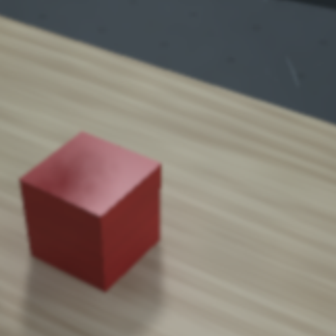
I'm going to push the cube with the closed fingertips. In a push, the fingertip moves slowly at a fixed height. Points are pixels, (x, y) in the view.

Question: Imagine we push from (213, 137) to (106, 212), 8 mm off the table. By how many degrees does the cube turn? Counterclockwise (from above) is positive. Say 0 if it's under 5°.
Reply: 0
